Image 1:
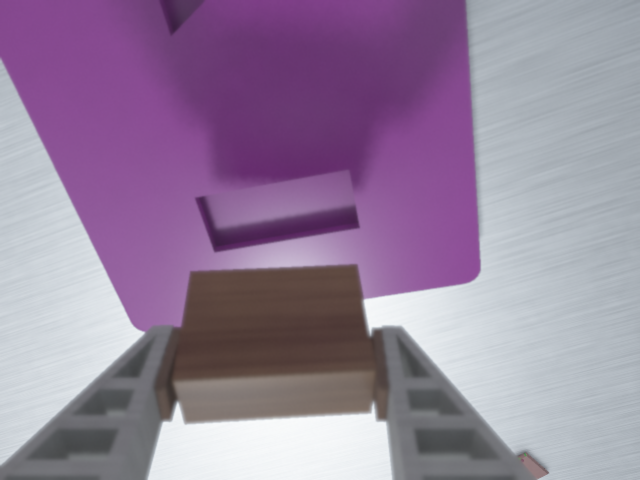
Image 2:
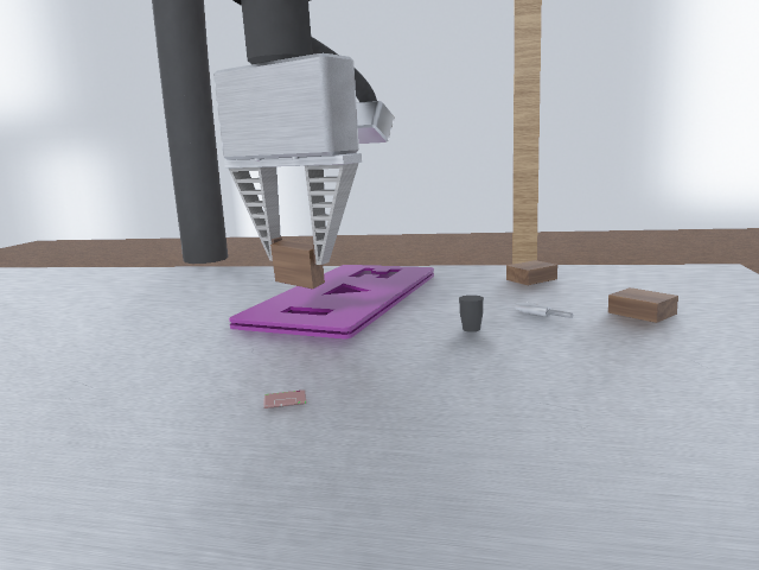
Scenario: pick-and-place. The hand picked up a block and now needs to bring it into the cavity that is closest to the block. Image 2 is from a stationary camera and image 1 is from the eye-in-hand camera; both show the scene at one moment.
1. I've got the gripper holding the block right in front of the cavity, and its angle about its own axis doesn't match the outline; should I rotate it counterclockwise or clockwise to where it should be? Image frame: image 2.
Rotate it 11° counterclockwise.
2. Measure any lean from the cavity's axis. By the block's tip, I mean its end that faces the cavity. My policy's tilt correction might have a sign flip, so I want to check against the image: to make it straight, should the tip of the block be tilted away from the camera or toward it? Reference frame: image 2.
The tip should be tilted toward the camera.
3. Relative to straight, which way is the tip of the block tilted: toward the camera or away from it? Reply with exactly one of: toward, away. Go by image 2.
away
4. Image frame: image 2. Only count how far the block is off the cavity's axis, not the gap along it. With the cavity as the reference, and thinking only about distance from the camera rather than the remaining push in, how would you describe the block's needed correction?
Further from the camera
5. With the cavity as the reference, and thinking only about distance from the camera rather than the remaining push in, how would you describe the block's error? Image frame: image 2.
Closer to the camera than the target
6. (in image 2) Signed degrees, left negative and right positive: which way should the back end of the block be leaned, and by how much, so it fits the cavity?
+2°
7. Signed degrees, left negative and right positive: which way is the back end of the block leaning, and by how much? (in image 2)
-2°
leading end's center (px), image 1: [276, 289]
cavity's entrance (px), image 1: [278, 213]
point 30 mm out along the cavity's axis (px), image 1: [269, 285]
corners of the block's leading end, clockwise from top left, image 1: [190, 270], [357, 263], [354, 307], [198, 314]
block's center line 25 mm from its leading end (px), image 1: [277, 383]
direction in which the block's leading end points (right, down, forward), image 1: [-0.07, -0.63, 0.77]
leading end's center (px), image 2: [299, 282]
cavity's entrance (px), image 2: [307, 310]
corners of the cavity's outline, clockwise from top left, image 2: [279, 312], [290, 306], [335, 309], [325, 315]
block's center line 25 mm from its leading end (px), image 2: [296, 249]
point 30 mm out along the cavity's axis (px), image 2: [304, 271]
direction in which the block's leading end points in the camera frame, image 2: [0.06, 0.92, 0.38]
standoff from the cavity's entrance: 23 mm
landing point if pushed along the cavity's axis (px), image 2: [302, 313]
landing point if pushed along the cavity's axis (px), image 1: [282, 234]
